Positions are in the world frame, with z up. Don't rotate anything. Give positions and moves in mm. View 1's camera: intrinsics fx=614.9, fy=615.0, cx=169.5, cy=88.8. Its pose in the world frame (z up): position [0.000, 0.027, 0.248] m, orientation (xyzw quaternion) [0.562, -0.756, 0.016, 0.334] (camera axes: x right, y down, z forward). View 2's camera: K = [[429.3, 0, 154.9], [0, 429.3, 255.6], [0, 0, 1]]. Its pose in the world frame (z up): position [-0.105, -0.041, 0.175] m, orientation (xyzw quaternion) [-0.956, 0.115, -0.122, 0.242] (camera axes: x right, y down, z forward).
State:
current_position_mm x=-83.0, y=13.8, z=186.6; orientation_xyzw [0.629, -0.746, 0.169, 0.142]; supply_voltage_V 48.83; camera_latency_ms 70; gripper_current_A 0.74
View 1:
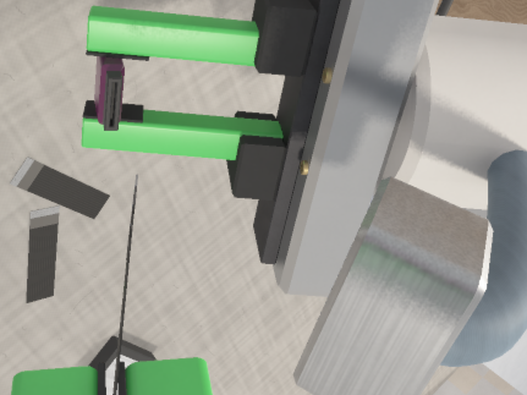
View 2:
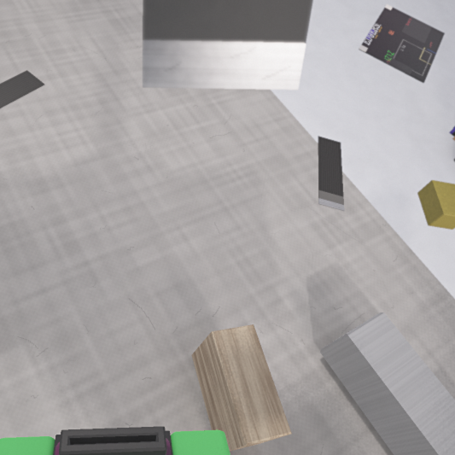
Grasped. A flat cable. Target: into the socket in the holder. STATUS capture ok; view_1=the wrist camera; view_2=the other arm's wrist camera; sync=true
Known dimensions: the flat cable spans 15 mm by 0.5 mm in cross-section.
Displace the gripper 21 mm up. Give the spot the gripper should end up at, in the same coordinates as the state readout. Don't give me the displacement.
x=-83.0, y=13.8, z=207.6
